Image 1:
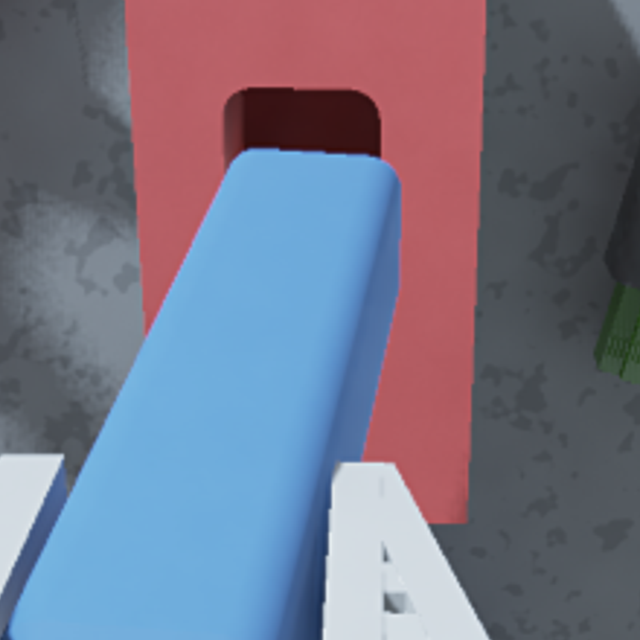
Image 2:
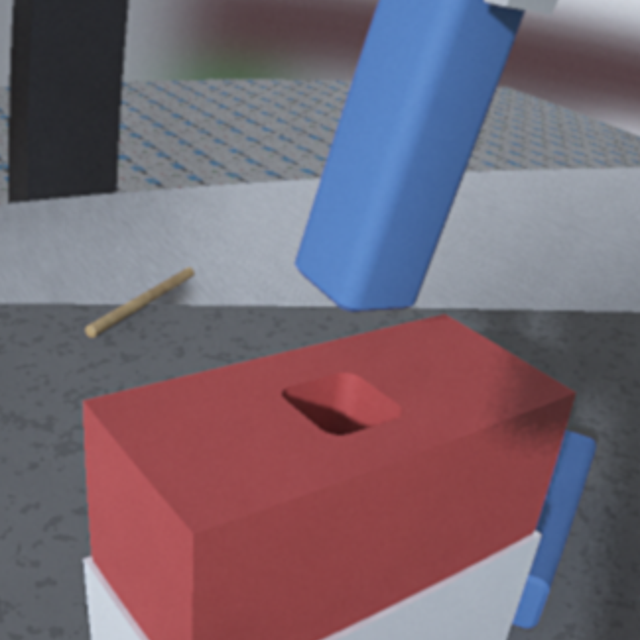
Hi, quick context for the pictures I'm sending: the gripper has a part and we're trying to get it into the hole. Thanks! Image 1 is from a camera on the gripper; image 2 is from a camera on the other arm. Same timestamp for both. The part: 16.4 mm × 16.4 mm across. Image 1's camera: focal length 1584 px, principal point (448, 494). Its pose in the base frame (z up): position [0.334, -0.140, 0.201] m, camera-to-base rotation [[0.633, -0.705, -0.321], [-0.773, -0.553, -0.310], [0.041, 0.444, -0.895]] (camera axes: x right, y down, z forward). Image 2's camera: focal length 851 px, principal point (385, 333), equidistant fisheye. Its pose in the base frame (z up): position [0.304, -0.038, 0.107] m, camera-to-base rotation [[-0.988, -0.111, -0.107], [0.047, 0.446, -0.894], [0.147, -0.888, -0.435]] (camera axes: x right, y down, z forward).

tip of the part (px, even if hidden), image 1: (316, 229)
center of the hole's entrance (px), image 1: (302, 167)
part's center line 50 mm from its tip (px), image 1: (215, 528)
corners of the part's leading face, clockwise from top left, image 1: (241, 154), (391, 164), (388, 300), (246, 290)
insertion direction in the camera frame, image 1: [-0.04, -0.44, 0.90]
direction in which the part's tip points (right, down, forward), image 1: [0.07, -0.55, 0.83]
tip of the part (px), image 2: (353, 288)
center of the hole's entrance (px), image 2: (342, 402)
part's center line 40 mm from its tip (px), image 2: (435, 51)
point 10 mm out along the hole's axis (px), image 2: (349, 350)
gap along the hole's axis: 20 mm
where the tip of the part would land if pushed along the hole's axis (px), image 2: (337, 395)
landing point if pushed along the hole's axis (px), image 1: (322, 174)
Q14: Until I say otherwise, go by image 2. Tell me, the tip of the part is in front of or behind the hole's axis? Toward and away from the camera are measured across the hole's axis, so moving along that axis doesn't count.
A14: behind
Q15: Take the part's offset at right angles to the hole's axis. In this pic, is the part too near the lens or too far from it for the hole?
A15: Too far
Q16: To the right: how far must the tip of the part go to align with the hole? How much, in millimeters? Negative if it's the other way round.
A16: 1
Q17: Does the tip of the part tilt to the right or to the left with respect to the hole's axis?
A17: left
